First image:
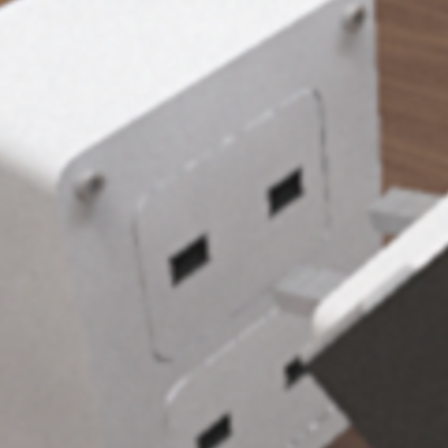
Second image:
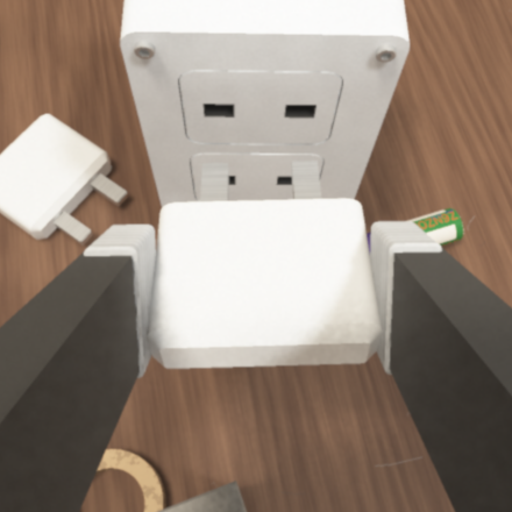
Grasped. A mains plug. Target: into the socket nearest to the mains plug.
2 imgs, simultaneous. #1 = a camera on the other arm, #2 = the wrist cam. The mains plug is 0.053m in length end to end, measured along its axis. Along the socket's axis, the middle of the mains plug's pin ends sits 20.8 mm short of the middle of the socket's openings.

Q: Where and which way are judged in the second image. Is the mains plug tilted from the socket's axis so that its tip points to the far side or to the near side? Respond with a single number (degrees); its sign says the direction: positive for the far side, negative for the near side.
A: 16
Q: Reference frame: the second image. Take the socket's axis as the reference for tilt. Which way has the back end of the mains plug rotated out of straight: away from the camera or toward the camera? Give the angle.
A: Toward the camera, 16°
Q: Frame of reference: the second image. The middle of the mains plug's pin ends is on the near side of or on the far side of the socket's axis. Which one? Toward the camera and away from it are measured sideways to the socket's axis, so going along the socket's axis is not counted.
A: Near side
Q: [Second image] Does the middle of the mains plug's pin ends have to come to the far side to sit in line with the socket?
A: Yes
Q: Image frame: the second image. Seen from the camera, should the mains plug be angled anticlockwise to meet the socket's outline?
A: No
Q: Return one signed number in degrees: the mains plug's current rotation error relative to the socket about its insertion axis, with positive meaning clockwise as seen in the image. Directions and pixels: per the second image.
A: -2
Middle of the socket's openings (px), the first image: (238, 225)
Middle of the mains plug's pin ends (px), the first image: (334, 246)
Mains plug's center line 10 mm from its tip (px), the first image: (383, 257)
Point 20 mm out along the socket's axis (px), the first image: (334, 274)
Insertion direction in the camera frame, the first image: [-0.79, -0.39, 0.47]
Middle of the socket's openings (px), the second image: (259, 111)
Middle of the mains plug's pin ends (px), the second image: (260, 166)
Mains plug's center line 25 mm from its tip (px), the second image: (262, 244)
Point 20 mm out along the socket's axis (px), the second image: (260, 175)
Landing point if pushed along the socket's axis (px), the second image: (258, 97)
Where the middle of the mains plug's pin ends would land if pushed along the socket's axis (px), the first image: (233, 196)
